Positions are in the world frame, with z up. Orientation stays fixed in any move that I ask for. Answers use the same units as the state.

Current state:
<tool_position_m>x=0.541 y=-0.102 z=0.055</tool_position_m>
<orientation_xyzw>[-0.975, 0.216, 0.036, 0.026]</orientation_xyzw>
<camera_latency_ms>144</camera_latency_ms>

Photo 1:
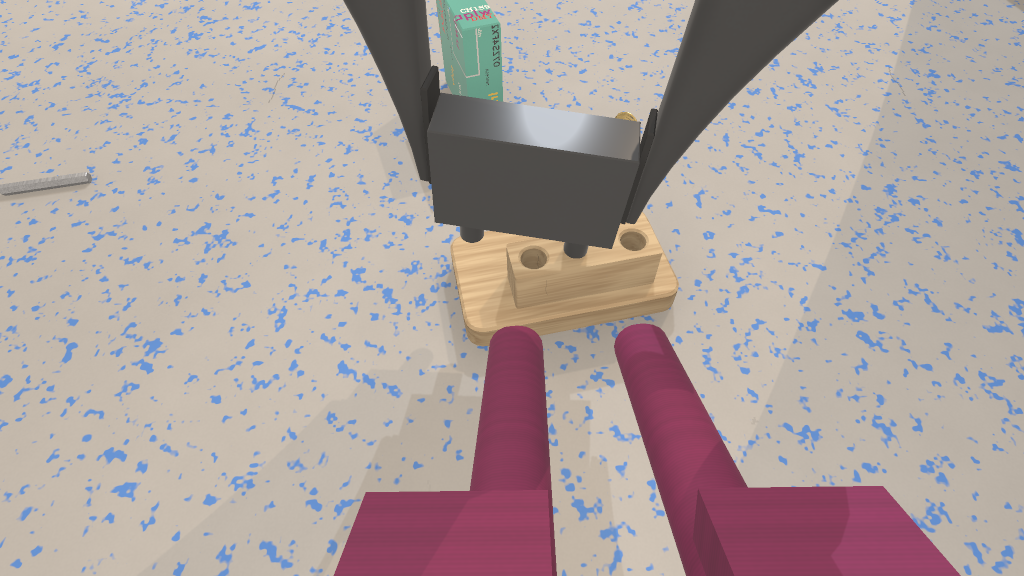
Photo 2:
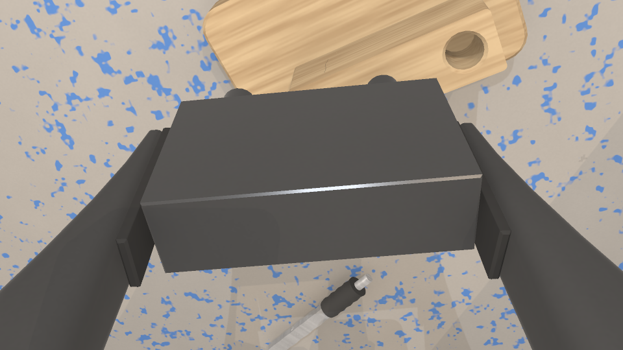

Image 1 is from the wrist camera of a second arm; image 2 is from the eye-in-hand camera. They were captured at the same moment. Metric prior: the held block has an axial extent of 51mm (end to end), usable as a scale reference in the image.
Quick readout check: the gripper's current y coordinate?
-0.102 m
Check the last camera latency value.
144 ms
